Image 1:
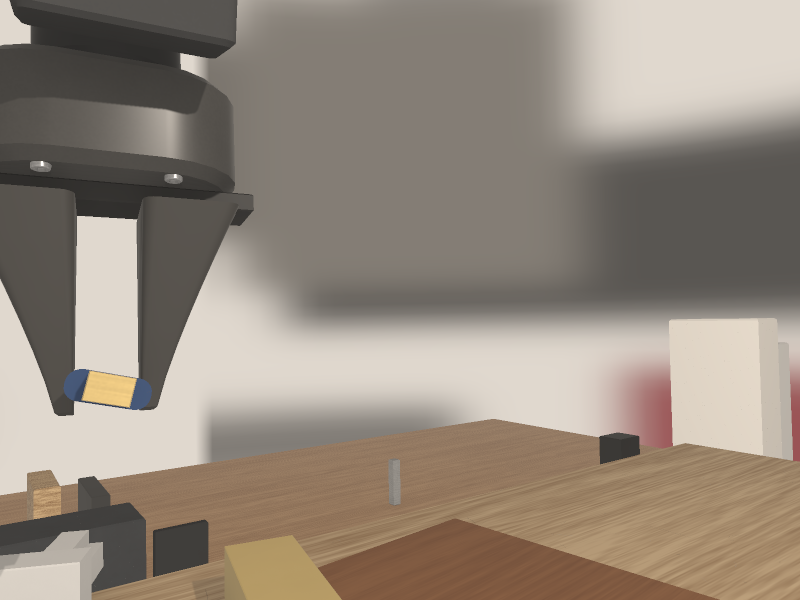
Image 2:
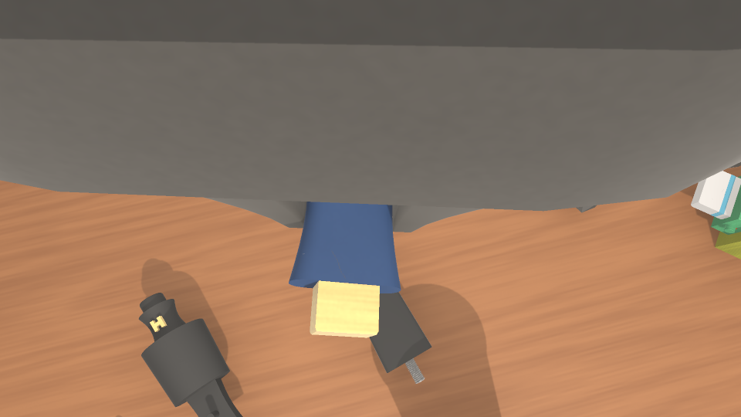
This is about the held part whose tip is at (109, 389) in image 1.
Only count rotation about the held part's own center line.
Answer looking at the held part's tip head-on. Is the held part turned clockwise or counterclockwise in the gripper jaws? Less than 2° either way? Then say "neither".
Clockwise
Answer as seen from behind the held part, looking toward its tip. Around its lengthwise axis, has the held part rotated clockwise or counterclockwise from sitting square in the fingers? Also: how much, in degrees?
Counterclockwise, 13°
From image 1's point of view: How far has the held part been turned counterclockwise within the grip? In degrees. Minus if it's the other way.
-13
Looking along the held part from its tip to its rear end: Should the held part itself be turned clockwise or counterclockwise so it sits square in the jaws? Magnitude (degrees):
Counterclockwise, 13°
